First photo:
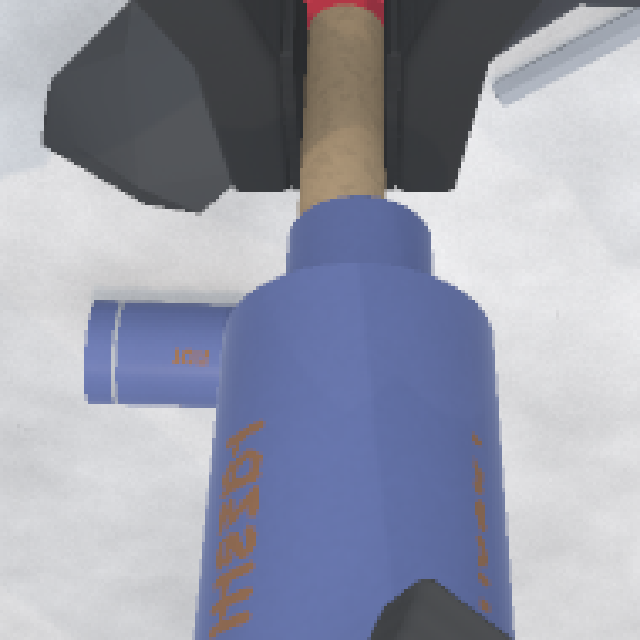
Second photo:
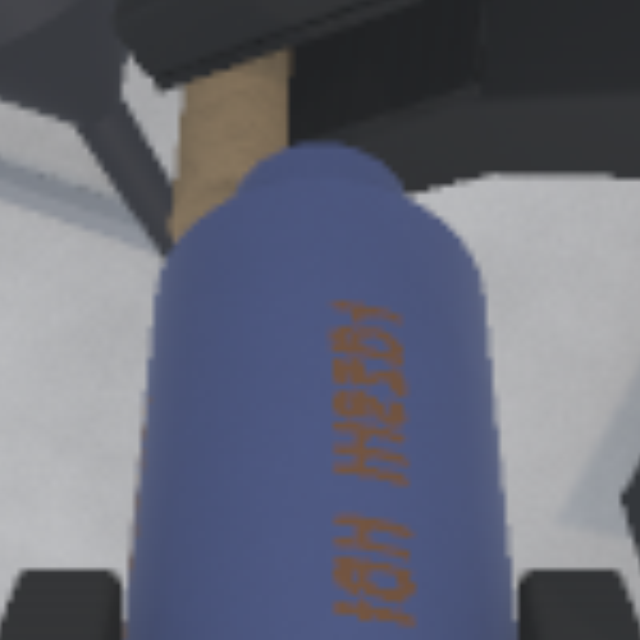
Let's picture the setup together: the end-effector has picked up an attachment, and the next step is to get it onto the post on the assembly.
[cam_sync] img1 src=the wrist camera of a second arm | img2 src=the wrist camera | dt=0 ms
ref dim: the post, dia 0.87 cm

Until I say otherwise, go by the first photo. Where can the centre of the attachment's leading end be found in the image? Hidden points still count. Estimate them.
(359, 239)
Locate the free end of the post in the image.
(339, 282)
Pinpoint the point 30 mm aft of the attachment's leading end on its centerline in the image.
(355, 550)
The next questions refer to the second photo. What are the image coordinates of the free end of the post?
(228, 227)
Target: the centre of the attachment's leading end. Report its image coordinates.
(319, 212)
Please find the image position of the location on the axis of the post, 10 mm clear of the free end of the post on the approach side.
(223, 313)
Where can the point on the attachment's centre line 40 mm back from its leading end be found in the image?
(319, 621)
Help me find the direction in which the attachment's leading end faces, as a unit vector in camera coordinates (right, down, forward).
[0.00, -0.57, 0.82]
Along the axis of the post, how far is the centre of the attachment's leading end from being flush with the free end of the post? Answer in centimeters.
0.01 cm
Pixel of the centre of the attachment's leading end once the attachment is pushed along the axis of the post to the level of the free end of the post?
(319, 211)
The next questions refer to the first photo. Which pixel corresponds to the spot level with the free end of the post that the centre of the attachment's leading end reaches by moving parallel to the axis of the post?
(359, 238)
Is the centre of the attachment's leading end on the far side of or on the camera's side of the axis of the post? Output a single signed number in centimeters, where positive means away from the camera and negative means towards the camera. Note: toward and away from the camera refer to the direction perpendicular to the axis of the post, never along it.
-0.68
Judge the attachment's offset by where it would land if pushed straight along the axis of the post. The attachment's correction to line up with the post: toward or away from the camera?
Away
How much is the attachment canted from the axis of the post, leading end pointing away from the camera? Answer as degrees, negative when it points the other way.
0
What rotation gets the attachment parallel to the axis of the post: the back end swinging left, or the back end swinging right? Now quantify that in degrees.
0°
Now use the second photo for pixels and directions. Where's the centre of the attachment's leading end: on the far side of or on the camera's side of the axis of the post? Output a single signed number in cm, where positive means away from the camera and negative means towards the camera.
-0.17
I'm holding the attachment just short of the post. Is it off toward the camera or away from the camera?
It's off toward the camera.
